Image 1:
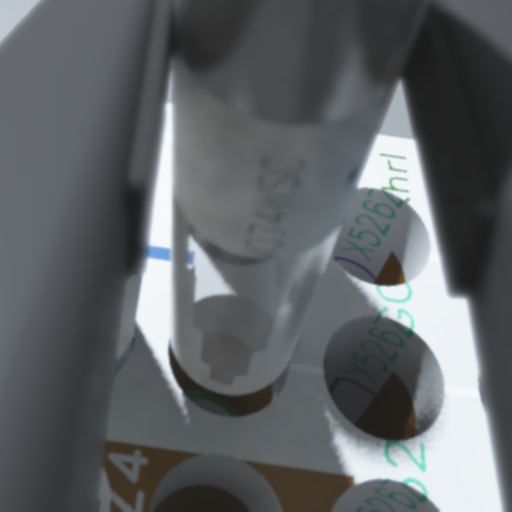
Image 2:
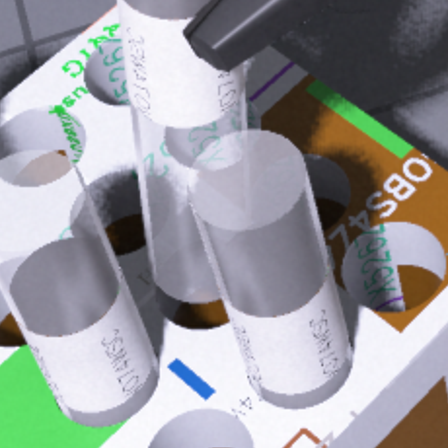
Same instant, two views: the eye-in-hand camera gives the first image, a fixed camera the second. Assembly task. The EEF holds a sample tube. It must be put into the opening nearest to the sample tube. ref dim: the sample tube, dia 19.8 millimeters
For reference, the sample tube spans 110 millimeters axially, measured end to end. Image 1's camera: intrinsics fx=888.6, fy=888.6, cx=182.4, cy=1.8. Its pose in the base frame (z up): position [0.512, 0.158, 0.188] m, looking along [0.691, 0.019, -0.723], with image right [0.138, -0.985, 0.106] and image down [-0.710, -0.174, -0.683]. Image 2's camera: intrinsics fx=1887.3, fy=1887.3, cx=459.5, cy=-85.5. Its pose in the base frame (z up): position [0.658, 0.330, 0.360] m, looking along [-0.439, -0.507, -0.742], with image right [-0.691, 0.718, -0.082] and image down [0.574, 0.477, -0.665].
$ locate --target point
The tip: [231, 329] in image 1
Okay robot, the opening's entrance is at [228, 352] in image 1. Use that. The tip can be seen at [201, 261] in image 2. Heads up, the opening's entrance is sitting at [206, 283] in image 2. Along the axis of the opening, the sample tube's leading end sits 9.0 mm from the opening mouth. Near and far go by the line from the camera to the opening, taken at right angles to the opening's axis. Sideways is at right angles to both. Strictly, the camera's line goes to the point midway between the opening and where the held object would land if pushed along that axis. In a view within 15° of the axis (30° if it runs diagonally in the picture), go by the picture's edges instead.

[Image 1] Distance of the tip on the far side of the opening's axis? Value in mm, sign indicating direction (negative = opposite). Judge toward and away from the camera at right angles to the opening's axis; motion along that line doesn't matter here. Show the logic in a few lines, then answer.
Image 1: tip at [231, 329], opening at [228, 352]
Image 2: tip at [201, 261], opening at [206, 283]
Let g be the gap along the axis, d the offset away from image 1's camera, and s the offset to the right in image 1
s ≈ -0.8 mm
In image 1 it looks 3.3 mm out along the axis: 0.4 g + 0.92 d + 0.01 s = 3.3
In image 2 it looks 4.3 mm out along the axis: 0.55 g - 0.17 d + 0.82 s = 4.3
Solving: g = 8.9 mm, d = -0.3 mm
Answer: -0.3

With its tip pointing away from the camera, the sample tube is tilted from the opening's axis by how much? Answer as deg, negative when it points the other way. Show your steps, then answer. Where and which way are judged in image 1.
Tip at [231, 329]
50 mm back along its center line: [258, 190]
If it were straight, that would be at [294, 151]
The difference has a component of 46.8 px toward the camera
At about 7.24 px/mm, that's 46.8 / 7.24 = 6.5 mm
Its top leans asin(6.5 / 50) = 7° that way, so its tip points away from the camera
Answer: 7

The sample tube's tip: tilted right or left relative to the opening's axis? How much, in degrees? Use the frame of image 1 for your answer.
Right, 3°

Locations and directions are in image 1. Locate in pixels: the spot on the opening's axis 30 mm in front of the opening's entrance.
[259, 267]

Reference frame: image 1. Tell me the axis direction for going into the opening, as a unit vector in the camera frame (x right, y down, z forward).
[-0.11, 0.68, 0.72]

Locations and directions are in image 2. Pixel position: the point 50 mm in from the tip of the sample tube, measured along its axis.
[187, 98]

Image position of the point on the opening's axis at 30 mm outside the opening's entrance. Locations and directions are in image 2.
[176, 198]

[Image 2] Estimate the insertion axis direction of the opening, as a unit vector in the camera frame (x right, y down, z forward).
[0.08, 0.67, 0.74]

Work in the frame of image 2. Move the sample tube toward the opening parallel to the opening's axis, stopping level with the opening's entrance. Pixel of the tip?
[209, 285]

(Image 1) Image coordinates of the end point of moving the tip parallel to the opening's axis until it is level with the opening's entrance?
[223, 352]
